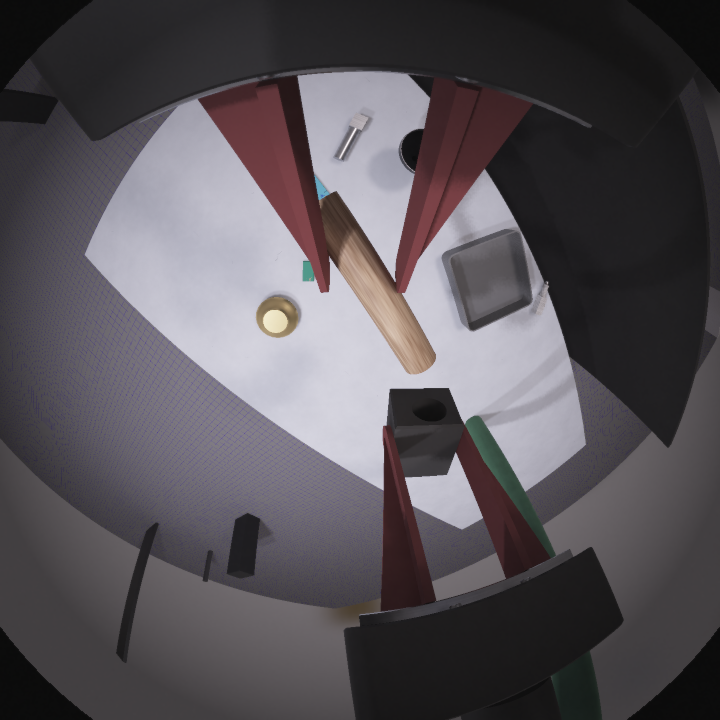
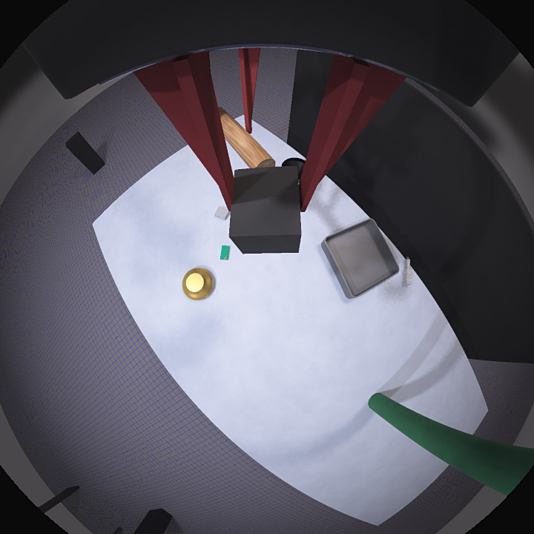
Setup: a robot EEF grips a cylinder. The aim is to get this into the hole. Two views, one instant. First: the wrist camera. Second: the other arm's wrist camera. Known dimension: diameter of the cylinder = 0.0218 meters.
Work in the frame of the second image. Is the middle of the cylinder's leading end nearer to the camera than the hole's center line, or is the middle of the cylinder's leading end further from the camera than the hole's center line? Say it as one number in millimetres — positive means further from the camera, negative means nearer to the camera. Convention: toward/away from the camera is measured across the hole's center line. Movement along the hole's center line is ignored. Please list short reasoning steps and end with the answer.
The second image: tip at (265, 168), hole at (270, 178)
The first image: tip at (420, 361), hole at (429, 409)
Let g be the gap along the axis, d the offset away from the second image's camera, and s the offset to the right in the second image
s ≈ -4.2 mm
In the second image it looks 9.5 mm out along the axis: 0.81 g - 0.59 d - 0.01 s = 9.5
In the first image it looks 27.9 mm out along the axis: 0.76 g + 0.59 d + 0.27 s = 27.9
Solving: g = 24.5 mm, d = 17.6 mm
=> 17.6
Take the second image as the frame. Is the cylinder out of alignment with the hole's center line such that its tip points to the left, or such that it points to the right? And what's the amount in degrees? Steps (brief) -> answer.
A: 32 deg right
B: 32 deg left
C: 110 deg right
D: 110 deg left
Tip at (265, 168)
50 mm back along its center line: (239, 138)
If it were straight, that would be at (265, 131)
The difference has a component of 26.6 px to the left
At about 1.0 px/mm, that's 26.6 / 1.0 = 26.6 mm
Its rear end leans asin(26.6 / 50) = 32° that way, so its tip points to the right
=> A
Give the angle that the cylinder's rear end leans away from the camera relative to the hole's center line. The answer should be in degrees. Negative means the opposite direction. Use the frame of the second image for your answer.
3
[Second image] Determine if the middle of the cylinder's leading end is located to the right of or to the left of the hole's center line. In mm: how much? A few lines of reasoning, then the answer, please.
Tip at (265, 168), hole at (270, 178)
Gap along the axis ≈ 24.6 mm
Pushed straight in, it lands at (264, 190)
Its miss has a component of 5.4 px to the left
Scale that way ≈ 1.28 px/mm
Offset = 5.4 / 1.28 = 4.2 mm
=> left, 4.2 mm
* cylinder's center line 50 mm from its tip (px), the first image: (380, 296)
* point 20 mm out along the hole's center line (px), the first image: (434, 383)
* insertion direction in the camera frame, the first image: [0.00, 0.85, 0.52]
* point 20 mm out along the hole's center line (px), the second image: (270, 159)
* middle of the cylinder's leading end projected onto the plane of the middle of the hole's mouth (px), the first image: (415, 392)
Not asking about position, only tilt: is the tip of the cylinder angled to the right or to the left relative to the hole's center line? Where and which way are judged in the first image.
right
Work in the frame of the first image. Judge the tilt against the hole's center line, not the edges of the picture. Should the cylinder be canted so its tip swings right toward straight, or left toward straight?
Left
